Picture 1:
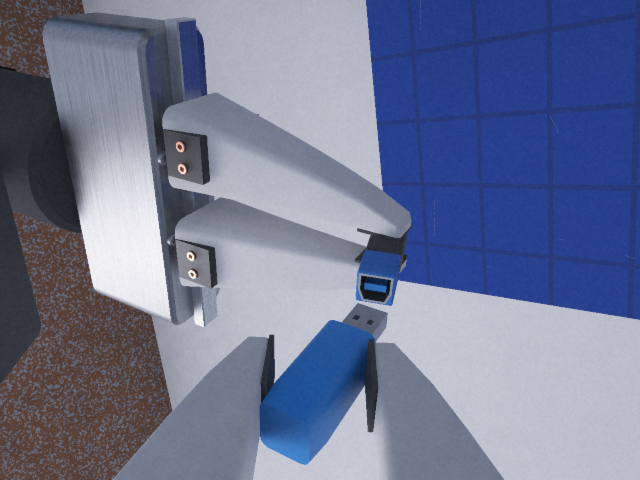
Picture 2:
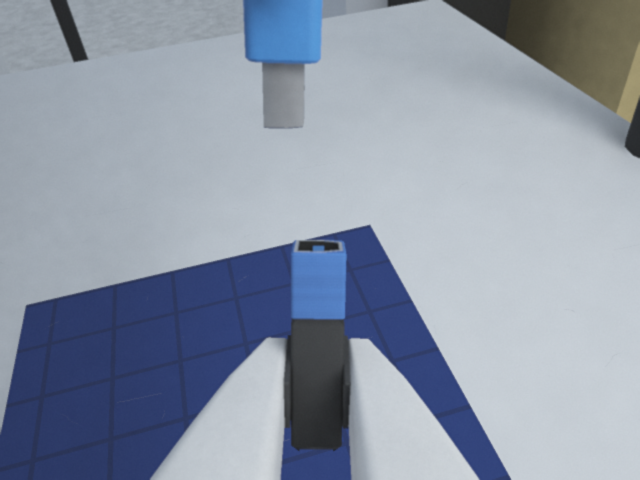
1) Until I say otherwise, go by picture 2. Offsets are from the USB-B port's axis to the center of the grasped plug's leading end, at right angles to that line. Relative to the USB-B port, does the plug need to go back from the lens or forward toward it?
Forward toward the lens, 2.6 mm.
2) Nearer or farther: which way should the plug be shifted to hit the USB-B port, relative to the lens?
Nearer
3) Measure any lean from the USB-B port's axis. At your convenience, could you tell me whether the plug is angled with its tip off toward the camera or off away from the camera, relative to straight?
Away
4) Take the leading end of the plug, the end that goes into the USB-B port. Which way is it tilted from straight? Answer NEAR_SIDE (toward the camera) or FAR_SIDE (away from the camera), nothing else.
FAR_SIDE
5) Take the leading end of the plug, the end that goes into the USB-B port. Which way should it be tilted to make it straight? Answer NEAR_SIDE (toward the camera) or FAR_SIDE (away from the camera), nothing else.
NEAR_SIDE
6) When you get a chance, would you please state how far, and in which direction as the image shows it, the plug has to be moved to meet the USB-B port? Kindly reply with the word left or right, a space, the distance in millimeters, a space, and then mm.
right 6.7 mm
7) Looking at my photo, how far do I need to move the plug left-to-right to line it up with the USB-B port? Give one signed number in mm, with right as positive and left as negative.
+6.7 mm
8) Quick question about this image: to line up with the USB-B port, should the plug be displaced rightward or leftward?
It should be displaced rightward.
